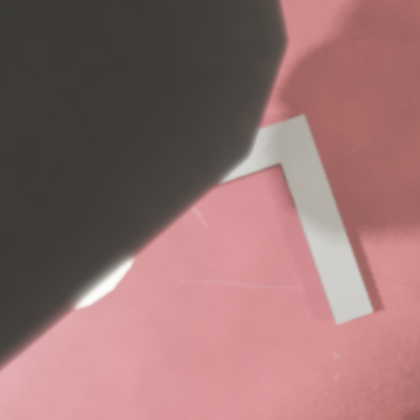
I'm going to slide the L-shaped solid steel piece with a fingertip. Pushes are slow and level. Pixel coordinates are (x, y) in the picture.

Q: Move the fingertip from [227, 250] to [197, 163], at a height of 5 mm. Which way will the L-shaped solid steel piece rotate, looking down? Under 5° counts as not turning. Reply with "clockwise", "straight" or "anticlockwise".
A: clockwise

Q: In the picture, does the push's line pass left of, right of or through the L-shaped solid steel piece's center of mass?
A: Left of it

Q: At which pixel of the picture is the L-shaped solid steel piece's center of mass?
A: [289, 199]

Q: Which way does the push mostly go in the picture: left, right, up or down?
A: up
